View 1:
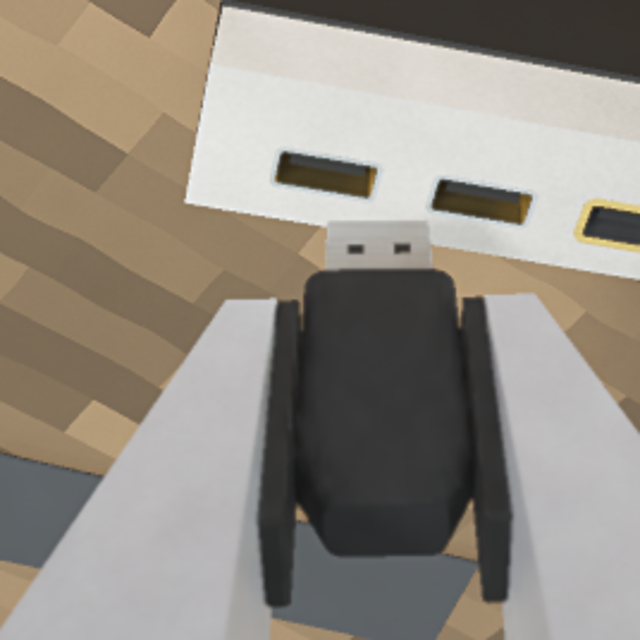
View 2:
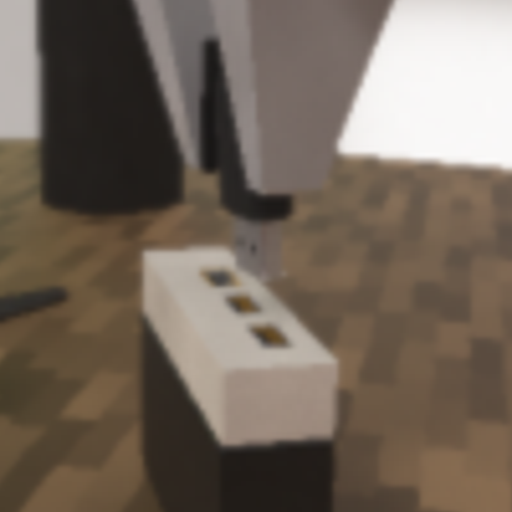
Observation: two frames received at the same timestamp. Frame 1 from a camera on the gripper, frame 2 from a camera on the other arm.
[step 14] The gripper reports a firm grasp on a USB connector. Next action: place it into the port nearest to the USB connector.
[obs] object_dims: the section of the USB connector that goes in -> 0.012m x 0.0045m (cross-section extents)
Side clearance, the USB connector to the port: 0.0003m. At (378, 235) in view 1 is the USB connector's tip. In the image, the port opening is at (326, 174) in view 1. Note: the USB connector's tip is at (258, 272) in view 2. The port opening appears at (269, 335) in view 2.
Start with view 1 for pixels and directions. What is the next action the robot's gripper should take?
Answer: Tilt the USB connector's back end 4° away from the viewer, pivoting on its tip. Twist it 13° clockwise, as seen from its back end. Shift the USB connector 6 mm to the left and 1 mm toward the viewer. Then slide it straight in.
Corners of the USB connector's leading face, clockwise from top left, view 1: (327, 219), (428, 218), (428, 250), (327, 251)
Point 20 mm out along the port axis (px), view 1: (321, 284)
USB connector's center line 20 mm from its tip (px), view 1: (381, 352)
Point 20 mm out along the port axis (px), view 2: (272, 234)
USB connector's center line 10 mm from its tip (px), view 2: (256, 222)
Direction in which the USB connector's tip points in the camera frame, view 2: [0.05, 0.89, 0.44]
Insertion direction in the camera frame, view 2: [-0.01, 0.91, 0.42]
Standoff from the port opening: 11 mm
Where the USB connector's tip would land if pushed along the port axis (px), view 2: (257, 325)
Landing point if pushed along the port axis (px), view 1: (377, 178)
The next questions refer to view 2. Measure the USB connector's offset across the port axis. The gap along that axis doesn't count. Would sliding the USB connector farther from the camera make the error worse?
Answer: Yes
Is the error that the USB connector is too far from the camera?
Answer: Yes
